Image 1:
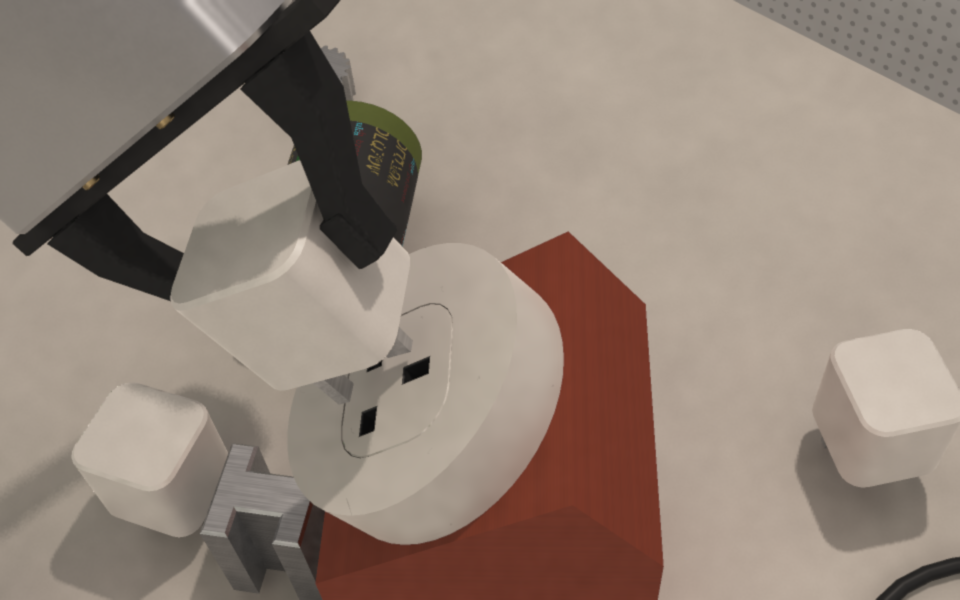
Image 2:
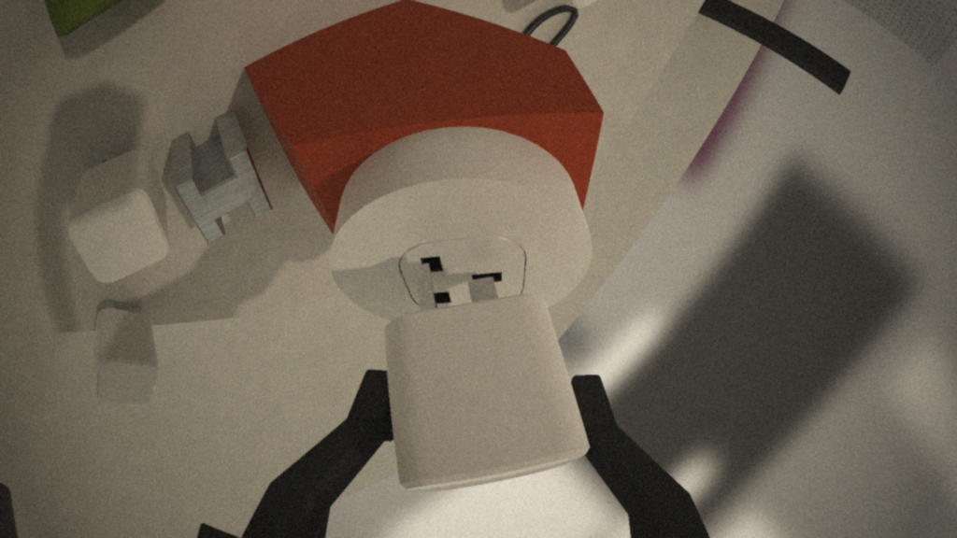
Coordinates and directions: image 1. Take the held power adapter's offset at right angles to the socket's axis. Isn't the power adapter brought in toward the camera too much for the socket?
No

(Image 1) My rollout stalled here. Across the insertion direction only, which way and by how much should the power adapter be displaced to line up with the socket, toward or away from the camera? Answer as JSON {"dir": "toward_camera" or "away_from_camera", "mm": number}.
{"dir": "toward_camera", "mm": 5.6}

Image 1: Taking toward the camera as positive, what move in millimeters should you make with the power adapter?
5.6 mm

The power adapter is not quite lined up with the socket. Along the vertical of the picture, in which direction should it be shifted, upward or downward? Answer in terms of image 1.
Downward

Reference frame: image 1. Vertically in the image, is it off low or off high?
High

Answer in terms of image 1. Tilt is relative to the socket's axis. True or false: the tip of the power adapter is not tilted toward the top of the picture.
True

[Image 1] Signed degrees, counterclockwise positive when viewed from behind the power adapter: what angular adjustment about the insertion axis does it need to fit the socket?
+3

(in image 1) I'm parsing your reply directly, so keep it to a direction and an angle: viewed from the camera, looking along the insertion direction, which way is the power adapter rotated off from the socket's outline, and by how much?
clockwise 3°

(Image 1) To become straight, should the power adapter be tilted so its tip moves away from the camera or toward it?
It should be tilted so its tip moves toward the camera.

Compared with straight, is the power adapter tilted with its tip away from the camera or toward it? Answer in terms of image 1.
It's tilted with its tip away from the camera.

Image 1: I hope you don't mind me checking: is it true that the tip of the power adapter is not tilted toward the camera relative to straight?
Yes
